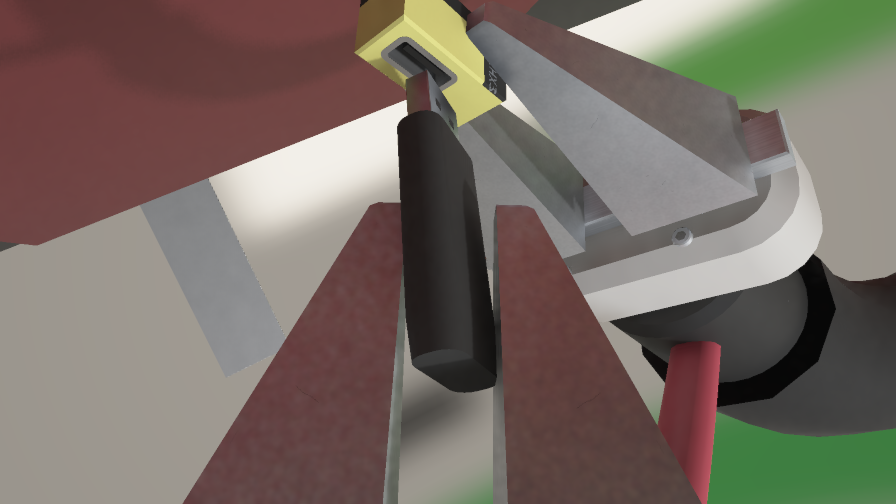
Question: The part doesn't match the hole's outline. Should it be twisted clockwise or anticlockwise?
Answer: anticlockwise
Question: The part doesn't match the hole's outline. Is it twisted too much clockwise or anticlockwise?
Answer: clockwise
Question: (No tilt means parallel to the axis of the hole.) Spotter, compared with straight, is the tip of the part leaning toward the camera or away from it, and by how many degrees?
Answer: Away from the camera, 7°
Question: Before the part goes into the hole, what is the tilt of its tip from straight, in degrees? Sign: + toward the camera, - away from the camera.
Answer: -7°
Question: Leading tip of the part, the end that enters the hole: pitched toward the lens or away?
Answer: Away
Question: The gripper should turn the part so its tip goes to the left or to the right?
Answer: So the tip goes to the right.
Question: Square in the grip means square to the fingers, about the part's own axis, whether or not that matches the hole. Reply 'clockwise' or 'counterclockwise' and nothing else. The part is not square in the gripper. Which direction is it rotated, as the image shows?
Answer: counterclockwise
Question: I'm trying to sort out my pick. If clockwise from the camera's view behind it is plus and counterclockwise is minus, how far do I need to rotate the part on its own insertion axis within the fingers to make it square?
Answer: 26°
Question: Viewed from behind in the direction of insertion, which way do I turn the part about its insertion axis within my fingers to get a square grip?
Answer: Clockwise
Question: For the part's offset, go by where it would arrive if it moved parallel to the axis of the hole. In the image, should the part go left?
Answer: Yes
